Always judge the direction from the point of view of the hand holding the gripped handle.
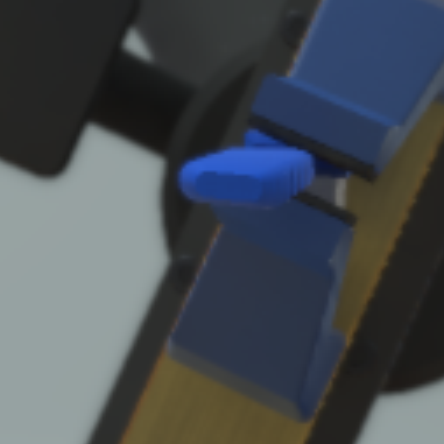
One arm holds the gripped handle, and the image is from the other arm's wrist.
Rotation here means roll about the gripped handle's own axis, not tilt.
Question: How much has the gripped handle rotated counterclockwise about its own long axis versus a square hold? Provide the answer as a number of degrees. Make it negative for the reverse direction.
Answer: -19
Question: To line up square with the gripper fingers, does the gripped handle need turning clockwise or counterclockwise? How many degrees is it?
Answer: 19 degrees counterclockwise
